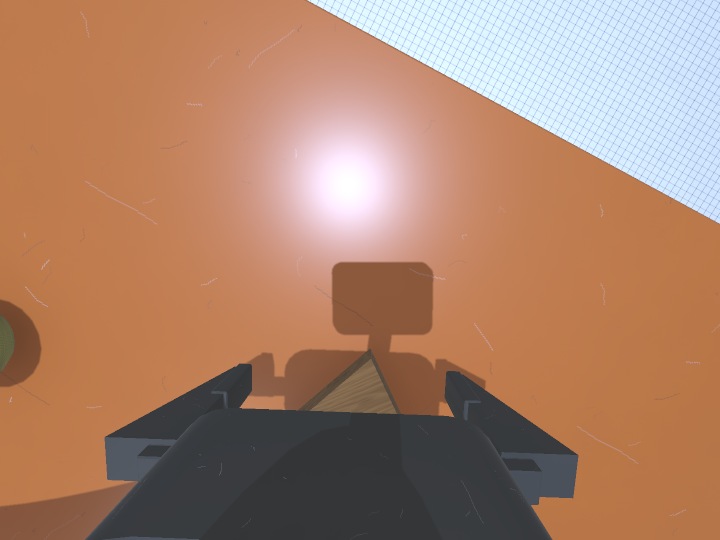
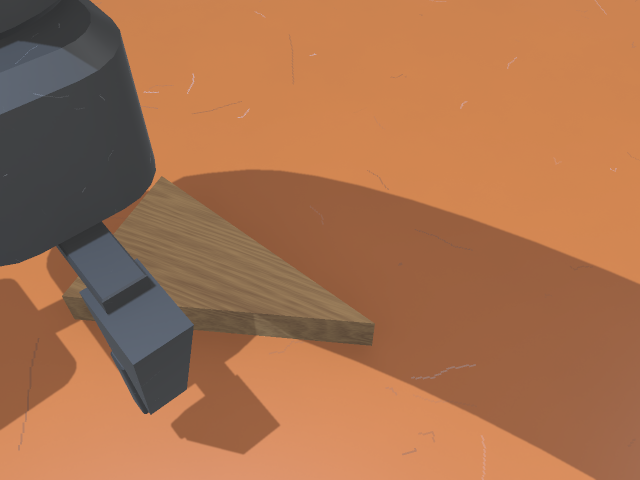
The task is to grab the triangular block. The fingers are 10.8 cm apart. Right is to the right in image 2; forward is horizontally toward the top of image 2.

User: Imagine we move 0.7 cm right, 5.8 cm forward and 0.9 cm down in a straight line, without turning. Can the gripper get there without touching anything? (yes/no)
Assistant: yes
